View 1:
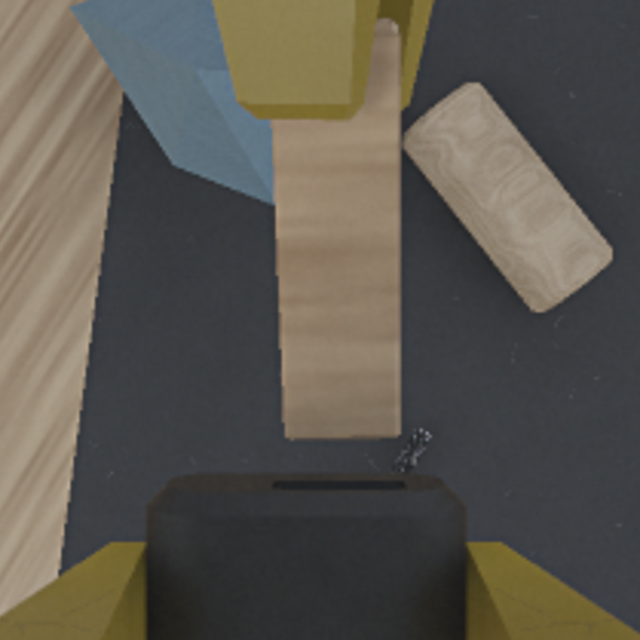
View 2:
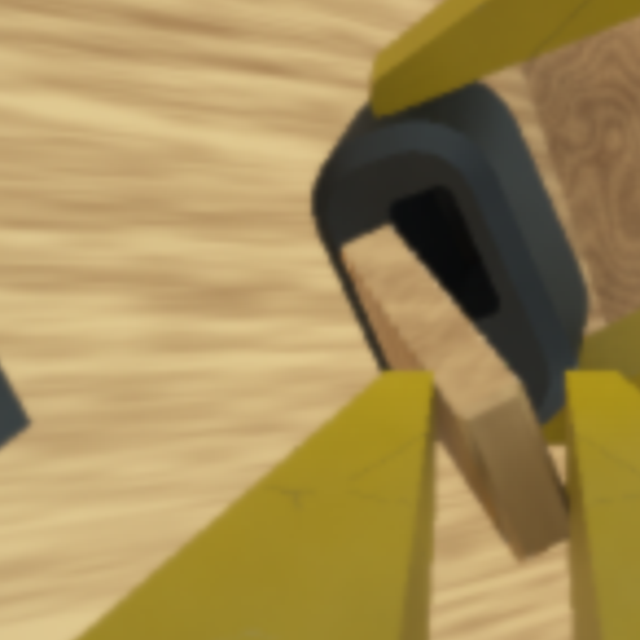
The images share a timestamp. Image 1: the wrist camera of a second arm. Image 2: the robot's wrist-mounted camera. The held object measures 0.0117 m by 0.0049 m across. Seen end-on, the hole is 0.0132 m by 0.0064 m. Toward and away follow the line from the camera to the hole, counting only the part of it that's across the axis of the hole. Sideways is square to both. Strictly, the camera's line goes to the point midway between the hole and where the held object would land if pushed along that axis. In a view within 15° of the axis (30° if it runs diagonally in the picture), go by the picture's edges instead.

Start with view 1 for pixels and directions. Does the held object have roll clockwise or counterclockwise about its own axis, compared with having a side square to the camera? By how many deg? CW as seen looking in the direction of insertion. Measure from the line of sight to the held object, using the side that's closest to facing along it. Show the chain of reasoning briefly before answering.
Across its leading end, its midline runs from (290, 430) to (392, 429)
Square to the camera, that would run from (290, 430) to (392, 429)
So it's rolled about 0°
Final answer: 0 degrees
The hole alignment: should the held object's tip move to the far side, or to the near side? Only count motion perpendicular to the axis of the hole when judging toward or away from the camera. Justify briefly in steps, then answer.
View 1: leading end at (341, 430), hole at (339, 484)
View 2: leading end at (388, 293), hole at (444, 257)
Let g be the gap along the axis, d the offset away from view 1's camera, and s the offset to the right in view 1
s ≈ 0.3 mm
In view 1 it looks 5.6 mm out along the axis: 0.99 g + 0.14 d = 5.6
In view 2 it looks -3.4 mm across the axis (right is positive): -0.73 d - 0.69 s = -3.4
Solving: g = 5.0 mm, d = 4.4 mm
Final answer: near side
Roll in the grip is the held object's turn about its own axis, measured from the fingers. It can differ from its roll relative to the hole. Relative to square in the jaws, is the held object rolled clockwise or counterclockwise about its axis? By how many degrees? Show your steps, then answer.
Across its leading end, its midline runs from (290, 430) to (392, 429)
Square in the fingers, that would run from (295, 420) to (389, 439)
So it's rolled about 22° counterclockwise
Final answer: 22 degrees counterclockwise
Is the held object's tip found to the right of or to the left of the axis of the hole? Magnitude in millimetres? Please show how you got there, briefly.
Leading end at (341, 430), hole at (339, 484)
Gap along the axis ≈ 5.0 mm
Pushed straight in, it lands at (341, 478)
Its miss has a component of 2.5 px right
Scale that way ≈ 9.85 px/mm
Offset = 2.5 / 9.85 = 0.3 mm
Final answer: 0.3 mm right
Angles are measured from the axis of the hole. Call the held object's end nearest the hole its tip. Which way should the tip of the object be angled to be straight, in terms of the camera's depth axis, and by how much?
Toward the camera, 25°
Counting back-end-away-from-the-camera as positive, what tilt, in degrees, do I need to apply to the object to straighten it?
25 degrees
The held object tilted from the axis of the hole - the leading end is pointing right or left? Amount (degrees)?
1 degree right
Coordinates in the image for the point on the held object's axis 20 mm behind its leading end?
(338, 251)
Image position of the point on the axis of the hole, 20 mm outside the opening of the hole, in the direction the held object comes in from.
(339, 284)
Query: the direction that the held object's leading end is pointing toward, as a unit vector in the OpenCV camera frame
[0.03, 0.92, 0.39]
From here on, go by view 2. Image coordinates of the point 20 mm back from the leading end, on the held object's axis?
(441, 366)
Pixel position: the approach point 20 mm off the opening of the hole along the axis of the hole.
(400, 361)
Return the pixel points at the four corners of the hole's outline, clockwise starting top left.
(384, 204), (448, 181), (505, 311), (441, 332)
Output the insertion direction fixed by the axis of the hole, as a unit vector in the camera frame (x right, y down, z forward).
[0.15, -0.22, 0.96]
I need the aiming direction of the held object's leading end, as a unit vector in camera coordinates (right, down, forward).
[-0.26, -0.07, 0.96]
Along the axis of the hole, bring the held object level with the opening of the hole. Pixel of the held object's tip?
(399, 269)
